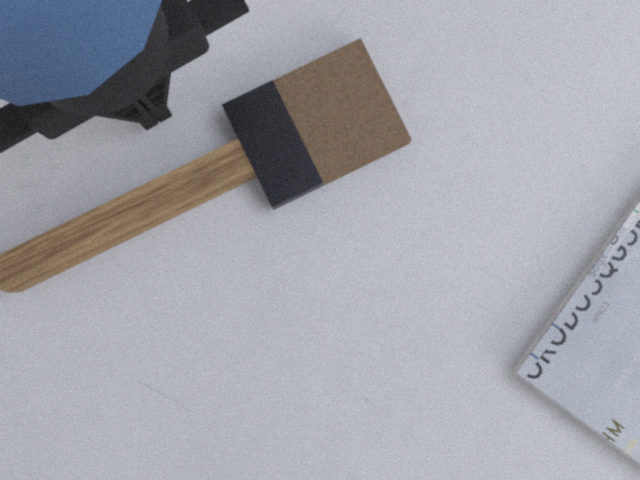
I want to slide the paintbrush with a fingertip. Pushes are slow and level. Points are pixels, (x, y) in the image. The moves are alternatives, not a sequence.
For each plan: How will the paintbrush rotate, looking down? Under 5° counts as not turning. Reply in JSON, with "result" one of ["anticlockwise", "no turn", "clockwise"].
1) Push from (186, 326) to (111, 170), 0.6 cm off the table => {"result": "clockwise"}
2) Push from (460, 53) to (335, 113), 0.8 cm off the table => {"result": "no turn"}
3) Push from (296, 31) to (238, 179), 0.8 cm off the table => {"result": "clockwise"}
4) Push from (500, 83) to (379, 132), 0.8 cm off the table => {"result": "no turn"}
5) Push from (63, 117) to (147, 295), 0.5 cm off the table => {"result": "anticlockwise"}
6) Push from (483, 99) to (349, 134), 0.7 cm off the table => {"result": "no turn"}
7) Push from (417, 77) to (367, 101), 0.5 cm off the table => {"result": "no turn"}
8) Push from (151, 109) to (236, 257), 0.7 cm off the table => {"result": "anticlockwise"}
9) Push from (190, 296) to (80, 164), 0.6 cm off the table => {"result": "clockwise"}
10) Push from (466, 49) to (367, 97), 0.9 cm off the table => {"result": "no turn"}
